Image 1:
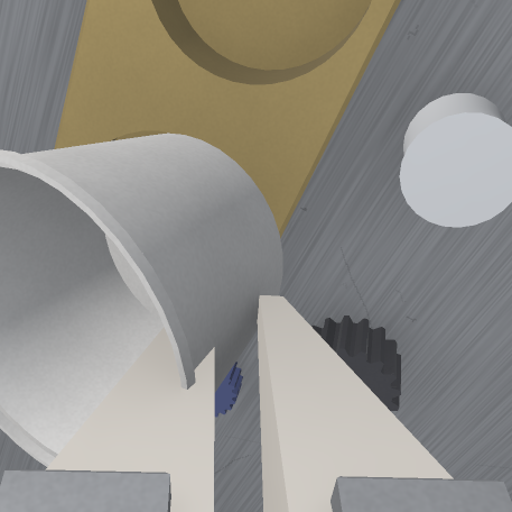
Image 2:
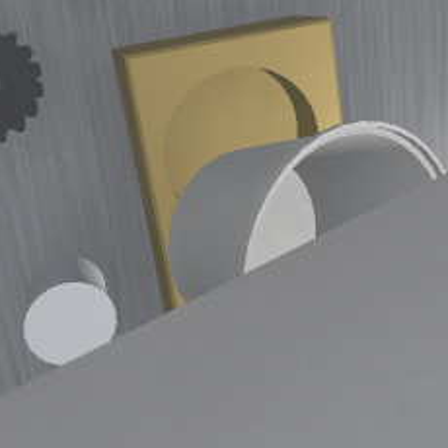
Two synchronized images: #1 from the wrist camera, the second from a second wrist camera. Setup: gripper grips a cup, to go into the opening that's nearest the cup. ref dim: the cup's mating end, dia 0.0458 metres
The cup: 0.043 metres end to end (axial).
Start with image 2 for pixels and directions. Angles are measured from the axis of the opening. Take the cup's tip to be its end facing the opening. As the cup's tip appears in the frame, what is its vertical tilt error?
Tip tilted down
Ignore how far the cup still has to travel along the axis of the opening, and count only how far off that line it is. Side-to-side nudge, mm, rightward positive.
8.6 mm
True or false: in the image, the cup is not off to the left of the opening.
False
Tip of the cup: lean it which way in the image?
Right
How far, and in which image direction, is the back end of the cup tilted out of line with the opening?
16° to the right
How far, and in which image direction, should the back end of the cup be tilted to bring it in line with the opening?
16° to the left
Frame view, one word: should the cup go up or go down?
up
